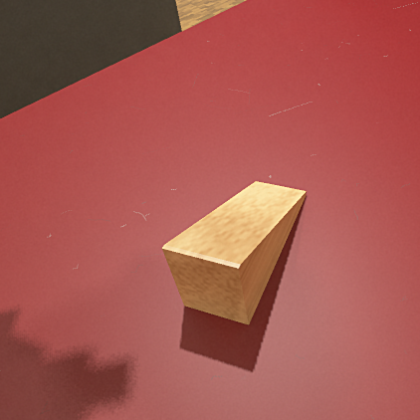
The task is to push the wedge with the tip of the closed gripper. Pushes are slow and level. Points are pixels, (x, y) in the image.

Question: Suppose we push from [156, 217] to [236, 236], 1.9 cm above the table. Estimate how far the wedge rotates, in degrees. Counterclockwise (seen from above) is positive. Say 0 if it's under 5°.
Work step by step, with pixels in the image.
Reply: In the image, it goes mostly right.
The center of mass is at [240, 243]. Projected to the push's height, it's at [239, 237].
The push's line passes through the center of mass.
Pushing right, through the center of mass, slides it with almost no turn.
Answer: 0
